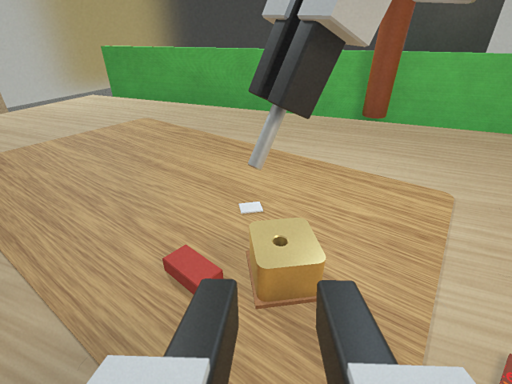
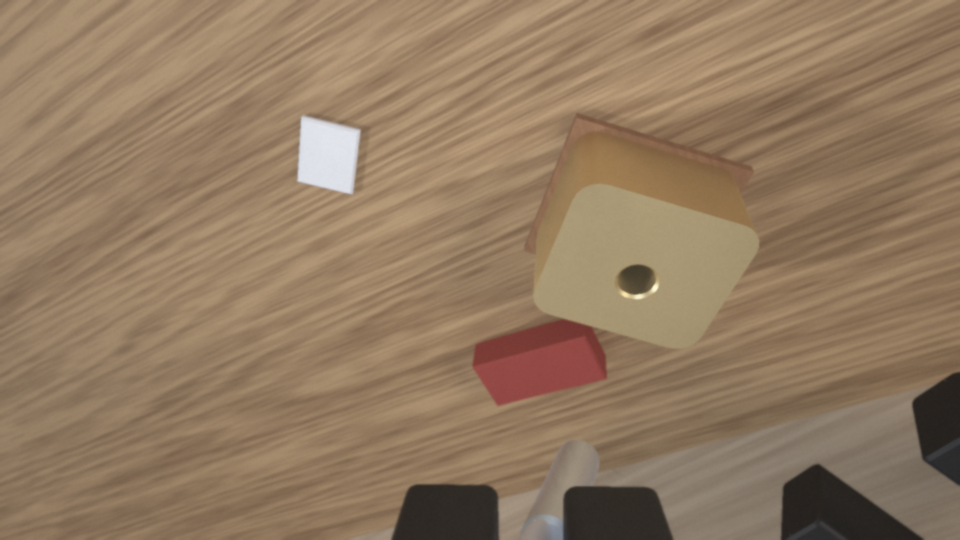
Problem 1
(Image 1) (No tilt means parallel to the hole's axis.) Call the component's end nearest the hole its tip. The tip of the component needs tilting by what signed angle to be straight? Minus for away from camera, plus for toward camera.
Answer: -25°

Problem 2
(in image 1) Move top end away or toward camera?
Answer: toward

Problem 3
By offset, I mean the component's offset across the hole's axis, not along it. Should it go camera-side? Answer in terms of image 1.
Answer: Yes.

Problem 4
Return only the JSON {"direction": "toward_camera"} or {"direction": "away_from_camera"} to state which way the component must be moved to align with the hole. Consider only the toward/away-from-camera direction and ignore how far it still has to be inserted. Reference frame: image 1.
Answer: {"direction": "toward_camera"}

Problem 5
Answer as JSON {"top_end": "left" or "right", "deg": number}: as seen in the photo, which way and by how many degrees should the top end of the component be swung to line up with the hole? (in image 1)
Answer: {"top_end": "left", "deg": 22}

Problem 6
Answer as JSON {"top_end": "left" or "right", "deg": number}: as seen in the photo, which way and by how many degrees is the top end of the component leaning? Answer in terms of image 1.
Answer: {"top_end": "right", "deg": 22}

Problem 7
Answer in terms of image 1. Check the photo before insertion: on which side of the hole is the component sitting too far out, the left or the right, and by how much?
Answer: The left, 16.5 mm

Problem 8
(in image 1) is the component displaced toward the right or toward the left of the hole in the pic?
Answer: toward the left
